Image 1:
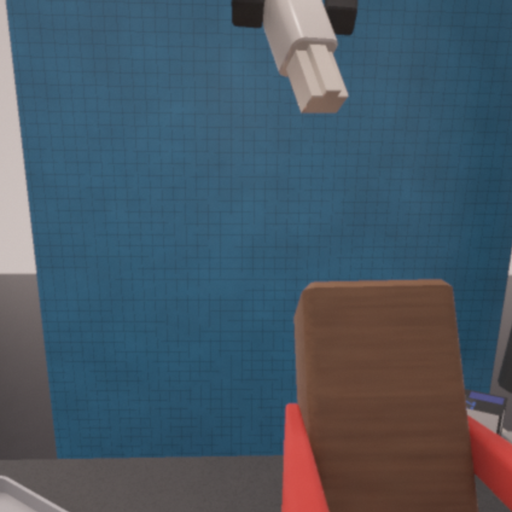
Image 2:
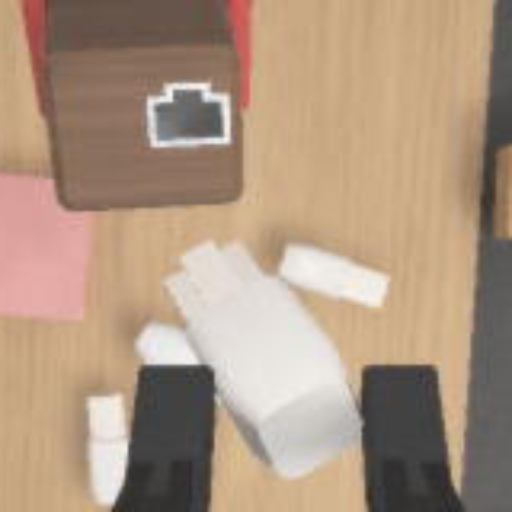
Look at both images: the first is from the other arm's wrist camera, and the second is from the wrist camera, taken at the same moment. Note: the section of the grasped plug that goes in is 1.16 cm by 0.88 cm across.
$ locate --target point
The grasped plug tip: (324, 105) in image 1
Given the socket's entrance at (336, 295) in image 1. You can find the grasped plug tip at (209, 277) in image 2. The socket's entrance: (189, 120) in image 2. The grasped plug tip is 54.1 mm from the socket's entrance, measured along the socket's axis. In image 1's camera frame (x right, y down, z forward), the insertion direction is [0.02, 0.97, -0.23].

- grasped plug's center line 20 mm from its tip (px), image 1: (303, 45)
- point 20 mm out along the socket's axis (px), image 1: (331, 220)
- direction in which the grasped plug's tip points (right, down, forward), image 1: [0.28, 0.94, -0.21]
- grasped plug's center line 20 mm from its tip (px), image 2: (259, 352)
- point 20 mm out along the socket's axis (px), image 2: (195, 170)
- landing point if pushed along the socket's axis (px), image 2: (189, 120)
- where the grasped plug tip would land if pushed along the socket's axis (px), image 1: (336, 295)
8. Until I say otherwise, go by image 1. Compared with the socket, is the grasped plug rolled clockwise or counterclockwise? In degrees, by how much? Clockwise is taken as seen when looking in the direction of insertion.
21° counterclockwise
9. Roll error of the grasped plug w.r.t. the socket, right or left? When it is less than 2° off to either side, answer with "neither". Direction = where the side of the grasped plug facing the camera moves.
right
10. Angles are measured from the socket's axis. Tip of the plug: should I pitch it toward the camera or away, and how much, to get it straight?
Toward, 3°
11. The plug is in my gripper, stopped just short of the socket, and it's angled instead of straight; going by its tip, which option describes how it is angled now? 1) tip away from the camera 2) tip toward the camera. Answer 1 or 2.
1
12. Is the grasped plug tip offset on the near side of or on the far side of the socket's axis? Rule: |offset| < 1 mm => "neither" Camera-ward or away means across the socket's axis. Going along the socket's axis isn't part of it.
neither
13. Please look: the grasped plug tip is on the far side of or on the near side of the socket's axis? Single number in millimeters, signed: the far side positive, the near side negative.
0.0
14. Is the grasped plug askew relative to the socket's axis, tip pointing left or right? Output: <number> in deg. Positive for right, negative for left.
15
